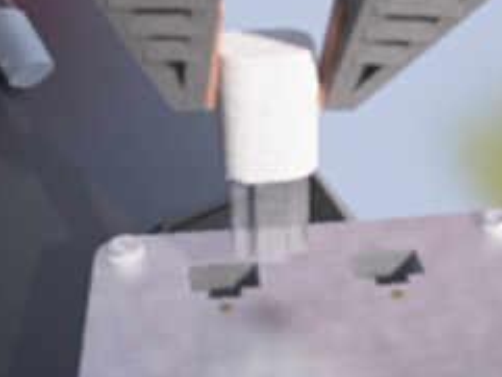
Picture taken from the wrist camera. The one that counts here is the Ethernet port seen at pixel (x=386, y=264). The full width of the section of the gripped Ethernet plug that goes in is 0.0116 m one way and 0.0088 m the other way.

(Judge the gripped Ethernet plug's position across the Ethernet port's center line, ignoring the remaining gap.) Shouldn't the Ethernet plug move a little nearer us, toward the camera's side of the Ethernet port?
No

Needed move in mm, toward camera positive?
-6.3 mm

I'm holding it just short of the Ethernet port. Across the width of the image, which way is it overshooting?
To the left.
